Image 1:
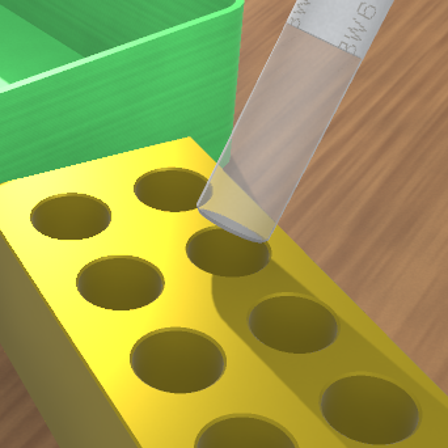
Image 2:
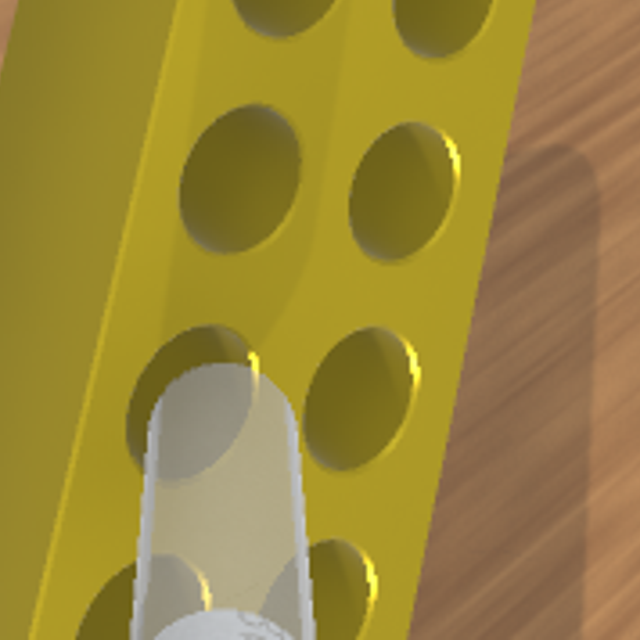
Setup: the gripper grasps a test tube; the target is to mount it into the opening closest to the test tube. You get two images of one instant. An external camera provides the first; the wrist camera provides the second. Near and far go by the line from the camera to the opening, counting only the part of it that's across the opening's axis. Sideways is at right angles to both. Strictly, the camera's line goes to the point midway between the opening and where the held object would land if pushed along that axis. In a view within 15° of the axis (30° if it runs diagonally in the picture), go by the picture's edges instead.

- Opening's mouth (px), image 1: x=228, y=250
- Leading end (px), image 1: x=230, y=225
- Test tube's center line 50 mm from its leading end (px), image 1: x=335, y=19
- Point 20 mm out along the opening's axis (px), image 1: x=235, y=177
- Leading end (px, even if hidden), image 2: x=222, y=432
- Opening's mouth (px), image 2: x=194, y=404
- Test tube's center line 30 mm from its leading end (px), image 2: x=222, y=598
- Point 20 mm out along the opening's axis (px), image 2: x=284, y=486
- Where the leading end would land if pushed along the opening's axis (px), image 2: x=193, y=406
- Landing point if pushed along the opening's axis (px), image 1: x=228, y=249
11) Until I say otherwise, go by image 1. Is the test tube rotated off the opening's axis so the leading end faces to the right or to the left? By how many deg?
Left, 21 deg
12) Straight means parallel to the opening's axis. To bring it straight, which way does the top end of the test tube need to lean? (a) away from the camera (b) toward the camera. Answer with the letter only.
b
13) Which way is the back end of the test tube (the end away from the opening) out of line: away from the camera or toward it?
Away from the camera
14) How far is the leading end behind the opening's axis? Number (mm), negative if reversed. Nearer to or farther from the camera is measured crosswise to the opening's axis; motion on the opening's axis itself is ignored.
0.2
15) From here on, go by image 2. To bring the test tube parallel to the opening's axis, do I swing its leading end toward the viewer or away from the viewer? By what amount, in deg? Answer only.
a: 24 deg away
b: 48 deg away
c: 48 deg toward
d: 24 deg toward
d
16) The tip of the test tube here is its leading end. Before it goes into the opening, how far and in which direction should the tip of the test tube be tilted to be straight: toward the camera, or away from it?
24° toward the camera
